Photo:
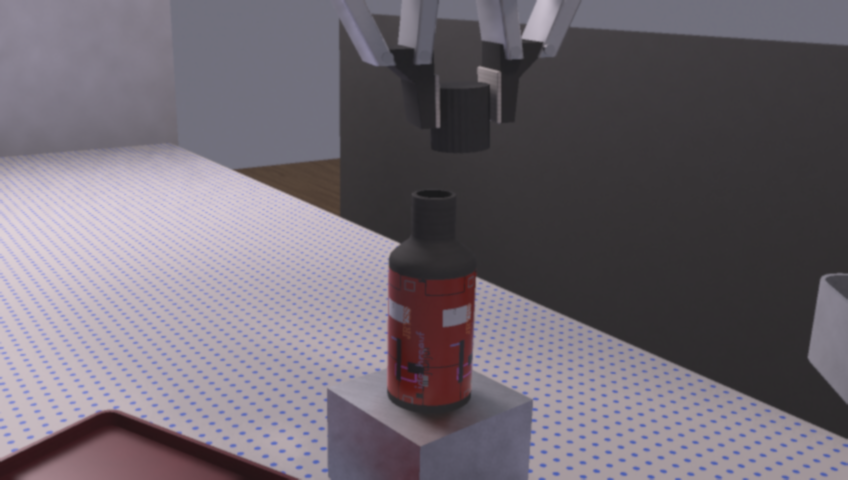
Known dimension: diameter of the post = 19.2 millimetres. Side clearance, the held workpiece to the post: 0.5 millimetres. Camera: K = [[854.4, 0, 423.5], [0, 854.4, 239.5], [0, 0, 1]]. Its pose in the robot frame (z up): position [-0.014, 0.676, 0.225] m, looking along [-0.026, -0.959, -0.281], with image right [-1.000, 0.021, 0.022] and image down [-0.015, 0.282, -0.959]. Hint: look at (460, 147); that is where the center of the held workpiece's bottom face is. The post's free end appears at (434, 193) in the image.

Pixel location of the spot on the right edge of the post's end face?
(456, 194)

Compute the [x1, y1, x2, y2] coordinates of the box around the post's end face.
[412, 188, 456, 199]

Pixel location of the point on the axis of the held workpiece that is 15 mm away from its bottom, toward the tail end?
(459, 112)

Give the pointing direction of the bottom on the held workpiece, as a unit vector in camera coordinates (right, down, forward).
[0.03, 0.96, 0.29]

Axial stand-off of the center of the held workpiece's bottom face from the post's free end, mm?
20 mm

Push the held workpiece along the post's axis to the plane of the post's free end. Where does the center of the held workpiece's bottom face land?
(458, 192)

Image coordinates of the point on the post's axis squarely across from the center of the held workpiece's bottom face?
(435, 148)

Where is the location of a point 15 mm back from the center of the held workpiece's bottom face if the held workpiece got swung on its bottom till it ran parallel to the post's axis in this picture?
(461, 112)

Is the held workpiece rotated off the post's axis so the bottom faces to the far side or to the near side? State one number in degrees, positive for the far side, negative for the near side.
+1

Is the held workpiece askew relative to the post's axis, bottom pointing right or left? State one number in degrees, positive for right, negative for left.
+3

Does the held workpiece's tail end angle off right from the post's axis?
No

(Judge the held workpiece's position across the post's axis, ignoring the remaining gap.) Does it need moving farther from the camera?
No.

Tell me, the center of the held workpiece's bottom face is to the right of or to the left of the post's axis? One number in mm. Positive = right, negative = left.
+11

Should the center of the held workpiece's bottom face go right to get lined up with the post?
No

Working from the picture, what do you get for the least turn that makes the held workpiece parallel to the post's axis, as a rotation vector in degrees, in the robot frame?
[1, -3, 0]

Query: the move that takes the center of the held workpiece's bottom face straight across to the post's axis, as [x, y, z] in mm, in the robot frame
[10.8, 3.9, 0.0]
